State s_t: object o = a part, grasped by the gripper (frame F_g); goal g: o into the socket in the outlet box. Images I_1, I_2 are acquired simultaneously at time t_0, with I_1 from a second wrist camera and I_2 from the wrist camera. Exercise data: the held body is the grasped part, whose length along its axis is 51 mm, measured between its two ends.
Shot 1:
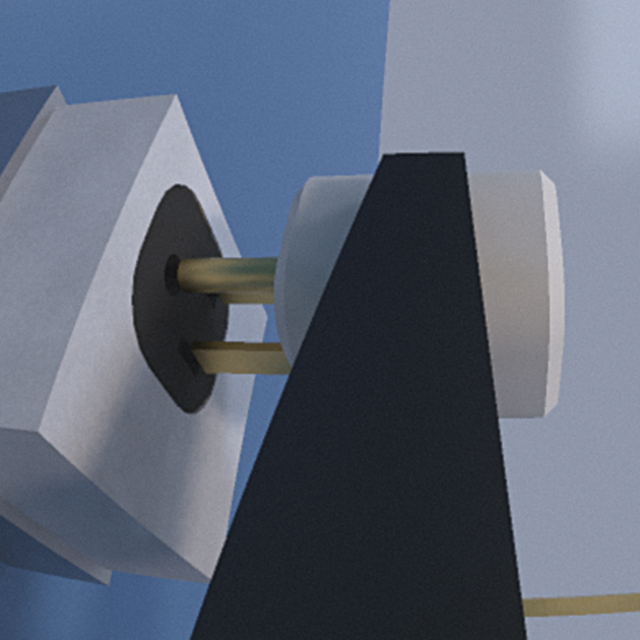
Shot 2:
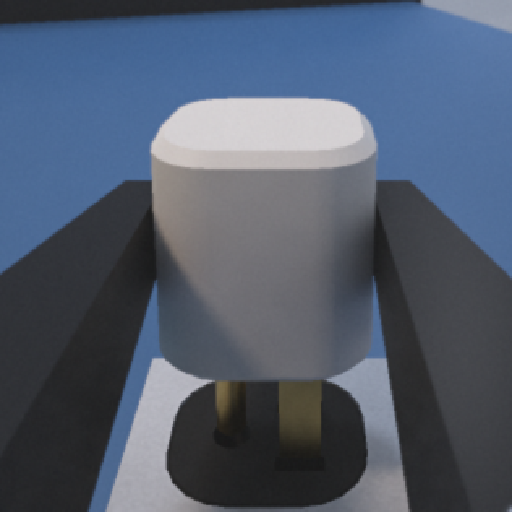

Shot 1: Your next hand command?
It's lined up and straight, so push it straight in.
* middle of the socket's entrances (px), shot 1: (187, 300)
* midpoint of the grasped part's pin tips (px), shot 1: (195, 301)
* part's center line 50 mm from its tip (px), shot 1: (544, 297)
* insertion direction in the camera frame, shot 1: [-1.00, 0.02, 0.03]
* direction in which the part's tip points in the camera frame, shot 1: [-1.00, 0.02, 0.02]
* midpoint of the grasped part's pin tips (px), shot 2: (268, 427)
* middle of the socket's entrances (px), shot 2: (268, 434)
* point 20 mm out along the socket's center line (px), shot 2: (266, 322)
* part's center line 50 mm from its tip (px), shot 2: (265, 131)
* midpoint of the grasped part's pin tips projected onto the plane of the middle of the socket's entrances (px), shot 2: (268, 434)
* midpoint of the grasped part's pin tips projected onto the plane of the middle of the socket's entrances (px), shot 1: (187, 301)
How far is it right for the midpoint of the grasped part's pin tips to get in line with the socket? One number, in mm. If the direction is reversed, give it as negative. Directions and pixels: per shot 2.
0
